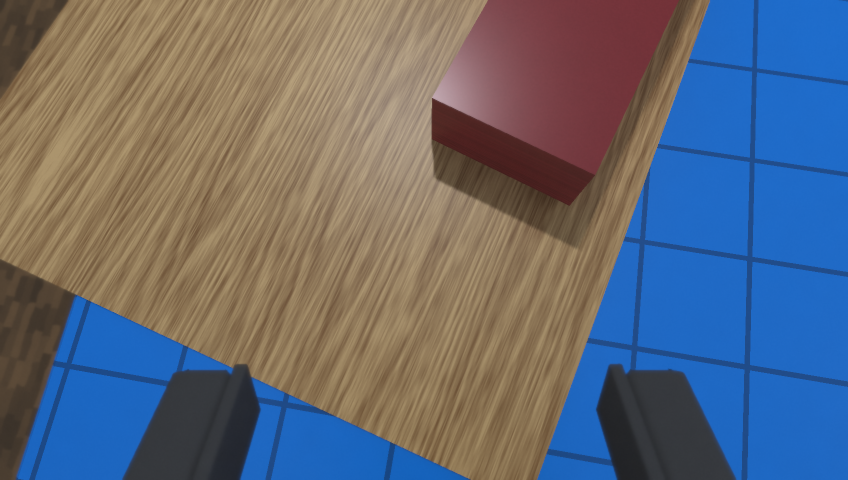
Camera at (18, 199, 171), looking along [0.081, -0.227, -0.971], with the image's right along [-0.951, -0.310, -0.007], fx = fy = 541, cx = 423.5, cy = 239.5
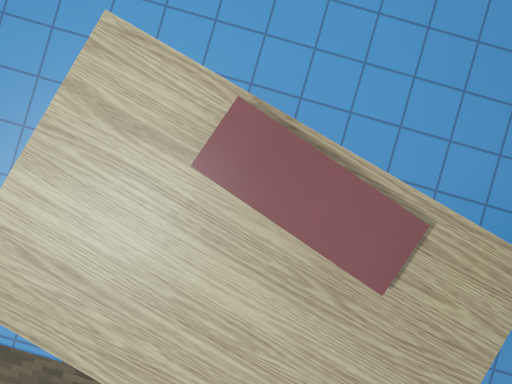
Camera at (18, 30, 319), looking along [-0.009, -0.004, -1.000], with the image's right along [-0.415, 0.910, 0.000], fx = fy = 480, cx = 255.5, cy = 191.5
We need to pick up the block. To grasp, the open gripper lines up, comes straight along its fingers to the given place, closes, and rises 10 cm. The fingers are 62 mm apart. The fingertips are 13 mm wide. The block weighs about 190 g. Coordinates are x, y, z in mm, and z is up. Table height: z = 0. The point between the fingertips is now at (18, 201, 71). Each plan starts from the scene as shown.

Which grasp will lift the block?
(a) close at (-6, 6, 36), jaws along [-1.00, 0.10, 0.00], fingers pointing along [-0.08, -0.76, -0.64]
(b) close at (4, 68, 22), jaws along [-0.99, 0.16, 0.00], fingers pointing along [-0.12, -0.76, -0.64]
(b)
